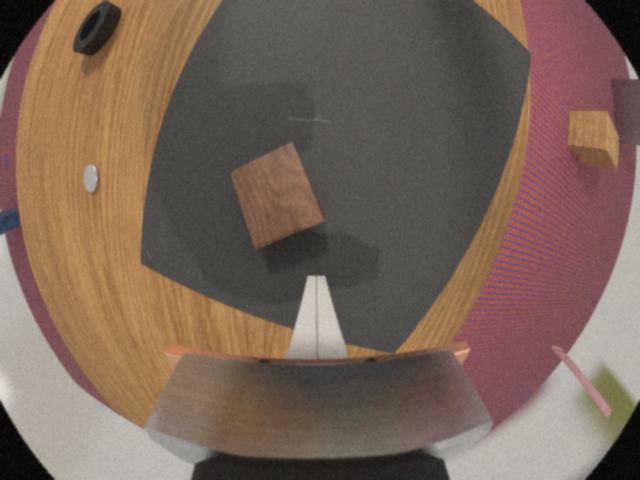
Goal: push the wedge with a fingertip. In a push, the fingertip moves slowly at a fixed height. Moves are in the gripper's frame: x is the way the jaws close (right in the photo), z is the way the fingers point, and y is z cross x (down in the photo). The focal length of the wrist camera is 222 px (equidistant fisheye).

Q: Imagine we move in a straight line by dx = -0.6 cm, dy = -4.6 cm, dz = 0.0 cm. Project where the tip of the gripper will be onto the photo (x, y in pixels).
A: (305, 208)

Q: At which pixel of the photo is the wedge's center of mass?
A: (278, 202)

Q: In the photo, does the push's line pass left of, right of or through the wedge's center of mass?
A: Right of it

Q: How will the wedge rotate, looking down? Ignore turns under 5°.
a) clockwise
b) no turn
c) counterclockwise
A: c
